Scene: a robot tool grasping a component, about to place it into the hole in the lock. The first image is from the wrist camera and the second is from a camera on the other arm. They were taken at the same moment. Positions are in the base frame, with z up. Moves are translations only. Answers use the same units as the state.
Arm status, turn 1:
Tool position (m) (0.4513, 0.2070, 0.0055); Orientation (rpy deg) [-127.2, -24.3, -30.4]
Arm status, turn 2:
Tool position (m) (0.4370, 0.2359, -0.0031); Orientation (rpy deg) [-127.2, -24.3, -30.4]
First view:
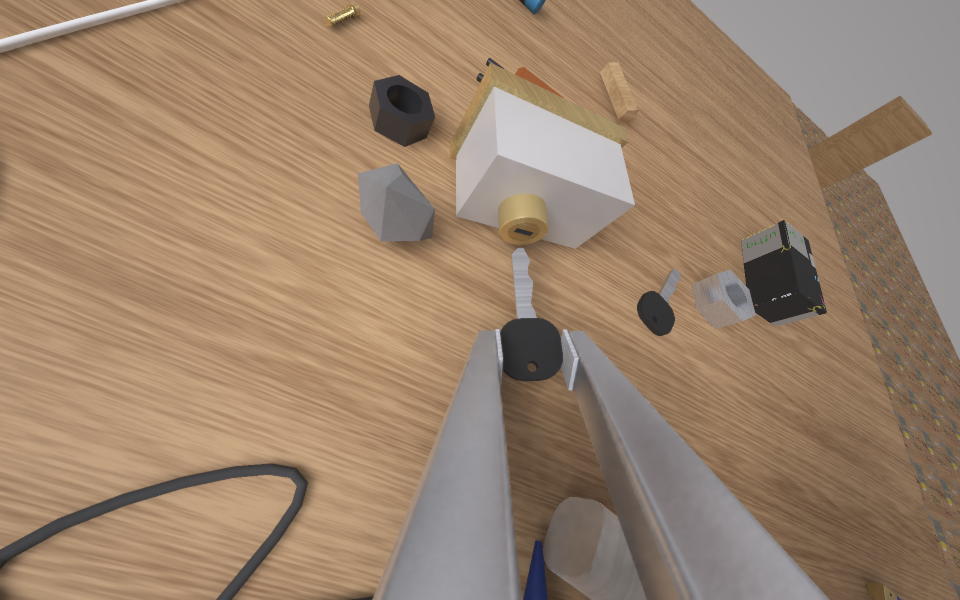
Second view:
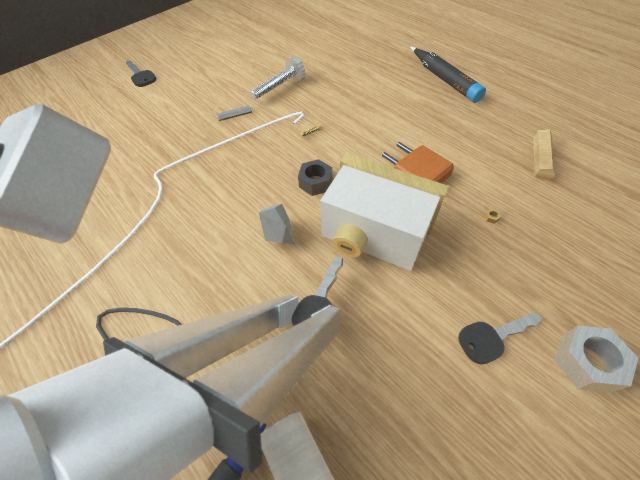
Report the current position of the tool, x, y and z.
(0.4370, 0.2359, -0.0031)
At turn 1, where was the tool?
(0.4513, 0.2070, 0.0055)
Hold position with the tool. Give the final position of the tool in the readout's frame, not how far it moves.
(0.4370, 0.2359, -0.0031)
